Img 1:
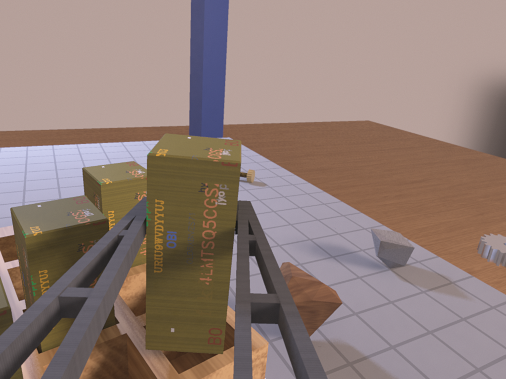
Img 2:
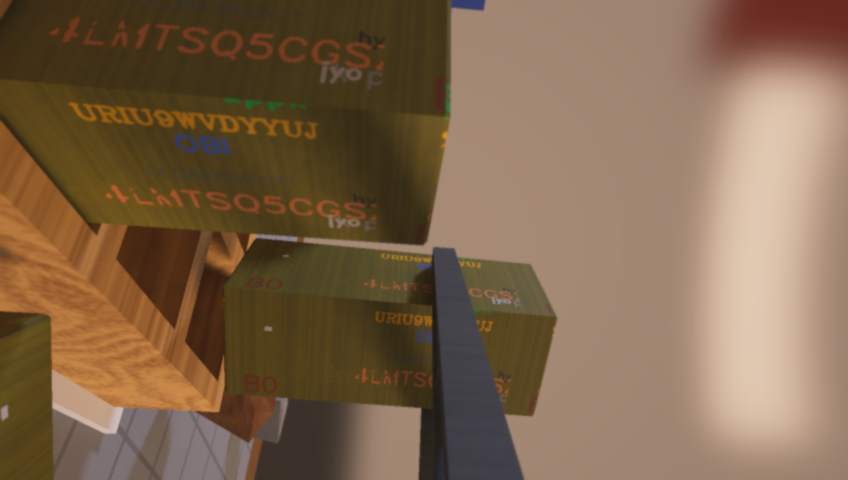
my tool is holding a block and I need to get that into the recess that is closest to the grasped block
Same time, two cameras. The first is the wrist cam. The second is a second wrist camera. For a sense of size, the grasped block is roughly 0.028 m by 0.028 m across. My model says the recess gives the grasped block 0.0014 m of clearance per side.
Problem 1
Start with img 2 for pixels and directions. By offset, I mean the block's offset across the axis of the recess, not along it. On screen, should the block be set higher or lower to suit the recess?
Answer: higher
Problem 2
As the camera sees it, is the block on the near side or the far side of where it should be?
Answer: the near side
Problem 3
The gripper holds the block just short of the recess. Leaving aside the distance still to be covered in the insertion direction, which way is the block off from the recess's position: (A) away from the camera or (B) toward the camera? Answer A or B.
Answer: B
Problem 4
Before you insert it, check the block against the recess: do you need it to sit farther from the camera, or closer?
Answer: Farther
